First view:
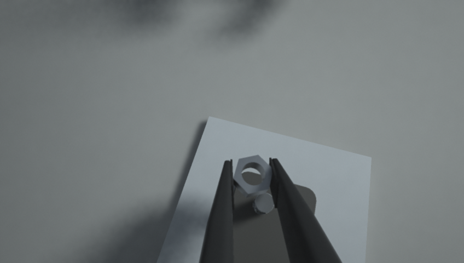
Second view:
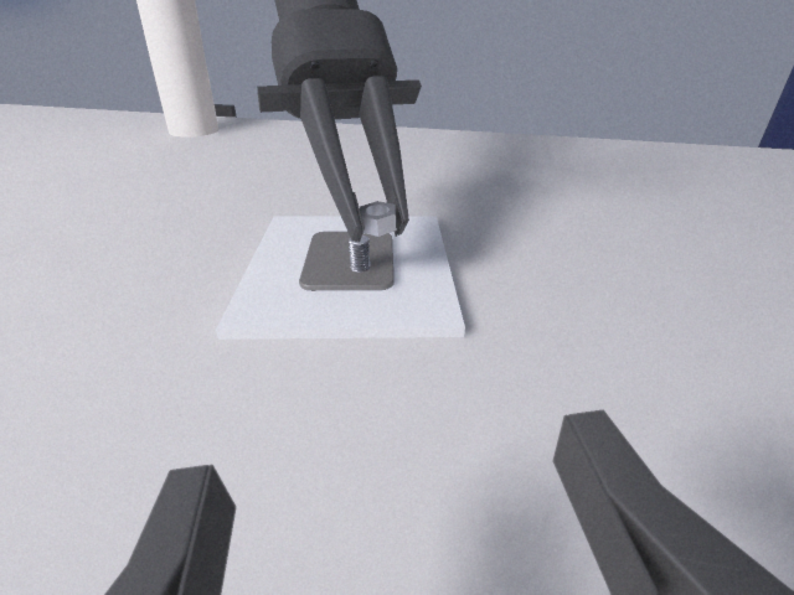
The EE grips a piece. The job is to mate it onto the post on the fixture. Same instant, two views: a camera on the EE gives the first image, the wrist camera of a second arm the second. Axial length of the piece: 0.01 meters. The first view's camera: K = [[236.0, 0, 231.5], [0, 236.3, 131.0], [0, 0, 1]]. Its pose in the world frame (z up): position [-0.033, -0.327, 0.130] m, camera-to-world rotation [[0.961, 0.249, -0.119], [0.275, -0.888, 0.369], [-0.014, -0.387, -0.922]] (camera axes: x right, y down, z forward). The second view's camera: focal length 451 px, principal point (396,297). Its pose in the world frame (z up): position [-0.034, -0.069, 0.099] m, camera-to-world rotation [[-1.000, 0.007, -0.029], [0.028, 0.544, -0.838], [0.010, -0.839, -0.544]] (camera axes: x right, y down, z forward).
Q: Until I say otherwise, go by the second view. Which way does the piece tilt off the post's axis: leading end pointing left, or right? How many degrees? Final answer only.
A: right, 3°
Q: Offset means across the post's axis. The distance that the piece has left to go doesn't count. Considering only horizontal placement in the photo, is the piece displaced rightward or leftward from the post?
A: It's displaced rightward.
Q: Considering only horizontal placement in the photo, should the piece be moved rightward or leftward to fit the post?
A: It should be moved leftward.
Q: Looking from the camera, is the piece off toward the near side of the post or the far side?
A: Near side
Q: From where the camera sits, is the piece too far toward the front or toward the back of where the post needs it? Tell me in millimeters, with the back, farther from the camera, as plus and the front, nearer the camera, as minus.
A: -9.3 mm
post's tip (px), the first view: (264,202)
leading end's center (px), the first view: (250,178)
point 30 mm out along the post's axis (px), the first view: (271,195)
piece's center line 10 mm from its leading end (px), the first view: (253,173)
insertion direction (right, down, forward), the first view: [0.01, 0.39, 0.92]
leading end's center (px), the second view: (378,226)
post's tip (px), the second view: (359,238)
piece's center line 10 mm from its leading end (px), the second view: (377,210)
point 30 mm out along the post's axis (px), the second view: (357,188)
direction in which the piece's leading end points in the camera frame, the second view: [0.04, 0.79, 0.61]
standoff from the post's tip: 11.6 mm
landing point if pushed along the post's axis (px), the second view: (378,245)
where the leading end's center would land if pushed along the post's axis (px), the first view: (249,182)
